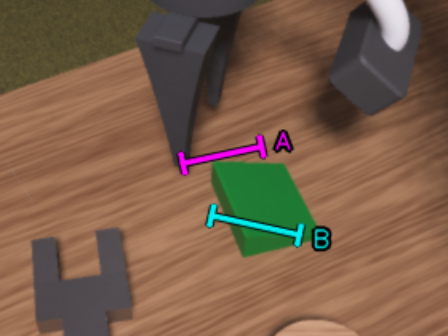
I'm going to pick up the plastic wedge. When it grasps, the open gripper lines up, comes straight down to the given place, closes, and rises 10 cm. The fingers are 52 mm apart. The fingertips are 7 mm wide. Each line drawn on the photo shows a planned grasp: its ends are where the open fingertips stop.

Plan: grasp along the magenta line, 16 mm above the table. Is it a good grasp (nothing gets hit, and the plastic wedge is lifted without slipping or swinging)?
No
